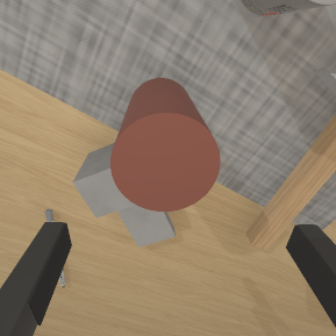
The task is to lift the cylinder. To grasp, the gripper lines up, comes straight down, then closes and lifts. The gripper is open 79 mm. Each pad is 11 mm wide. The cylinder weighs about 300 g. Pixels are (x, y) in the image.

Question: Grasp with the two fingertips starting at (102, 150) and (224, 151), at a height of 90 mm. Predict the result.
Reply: It's held firmly, and lifts cleanly.
